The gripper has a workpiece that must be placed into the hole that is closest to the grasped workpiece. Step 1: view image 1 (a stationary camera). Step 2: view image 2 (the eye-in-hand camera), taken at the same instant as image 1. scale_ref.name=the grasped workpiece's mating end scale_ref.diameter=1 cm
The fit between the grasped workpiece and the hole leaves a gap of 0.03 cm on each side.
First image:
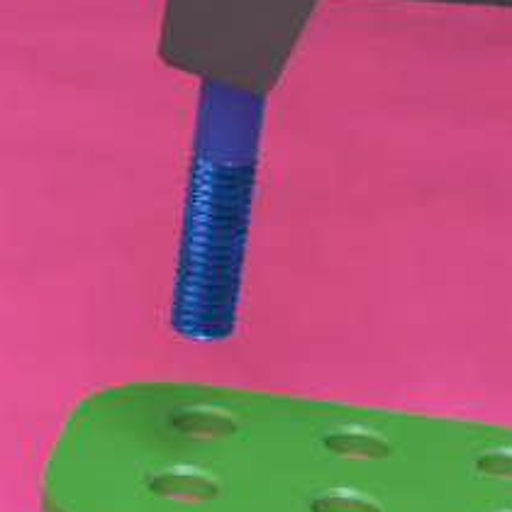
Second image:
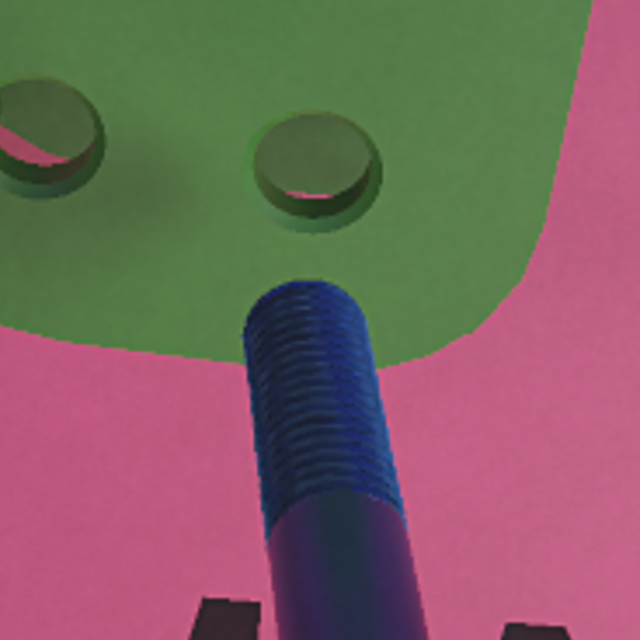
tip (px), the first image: [201, 326]
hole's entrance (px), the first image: [184, 482]
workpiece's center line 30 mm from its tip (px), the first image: [226, 140]
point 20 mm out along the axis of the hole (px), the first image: [197, 359]
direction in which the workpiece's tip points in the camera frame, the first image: [-0.12, 0.90, 0.41]
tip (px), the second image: [304, 329]
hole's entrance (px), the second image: [311, 172]
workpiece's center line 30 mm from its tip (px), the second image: [341, 563]
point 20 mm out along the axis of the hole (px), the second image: [304, 293]
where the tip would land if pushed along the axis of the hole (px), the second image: [313, 172]
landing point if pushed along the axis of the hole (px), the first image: [185, 482]
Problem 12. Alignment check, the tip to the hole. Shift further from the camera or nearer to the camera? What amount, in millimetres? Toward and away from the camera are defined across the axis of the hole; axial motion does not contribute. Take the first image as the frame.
further, 0.1 mm
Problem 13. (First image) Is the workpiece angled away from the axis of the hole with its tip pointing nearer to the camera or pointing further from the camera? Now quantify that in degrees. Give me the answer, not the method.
further, 6 degrees
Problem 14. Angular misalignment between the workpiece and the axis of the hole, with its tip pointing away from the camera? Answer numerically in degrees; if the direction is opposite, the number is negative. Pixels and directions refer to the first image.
6
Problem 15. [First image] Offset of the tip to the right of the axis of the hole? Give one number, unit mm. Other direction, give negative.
0.1
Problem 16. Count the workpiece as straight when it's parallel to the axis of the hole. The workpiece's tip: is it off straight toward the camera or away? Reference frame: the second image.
Away, by 2°.
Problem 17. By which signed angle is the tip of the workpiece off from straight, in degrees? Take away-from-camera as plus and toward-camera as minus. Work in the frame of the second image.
+2°
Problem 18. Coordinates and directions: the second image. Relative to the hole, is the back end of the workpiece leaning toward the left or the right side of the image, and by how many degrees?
Toward the right side, 6 degrees
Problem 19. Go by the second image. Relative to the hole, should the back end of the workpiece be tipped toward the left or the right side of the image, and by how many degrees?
Toward the left side, 6 degrees
